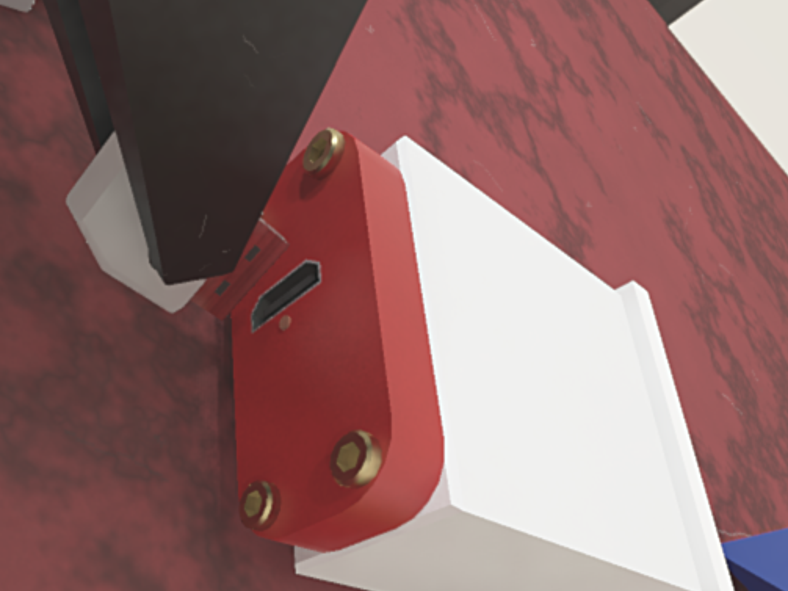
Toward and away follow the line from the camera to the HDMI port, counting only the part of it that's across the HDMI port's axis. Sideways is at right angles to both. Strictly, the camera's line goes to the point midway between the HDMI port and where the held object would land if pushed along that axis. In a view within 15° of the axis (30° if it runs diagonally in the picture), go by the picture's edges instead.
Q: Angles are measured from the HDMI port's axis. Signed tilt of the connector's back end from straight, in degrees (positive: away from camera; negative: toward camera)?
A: -9°
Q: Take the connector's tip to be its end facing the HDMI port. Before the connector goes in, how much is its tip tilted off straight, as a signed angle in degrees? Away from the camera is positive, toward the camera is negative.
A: +9°
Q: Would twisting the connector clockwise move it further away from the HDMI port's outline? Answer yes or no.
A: No
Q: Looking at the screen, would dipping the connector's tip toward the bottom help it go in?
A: No
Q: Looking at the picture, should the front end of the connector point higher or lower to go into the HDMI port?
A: higher
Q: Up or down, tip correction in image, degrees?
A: Up 8°
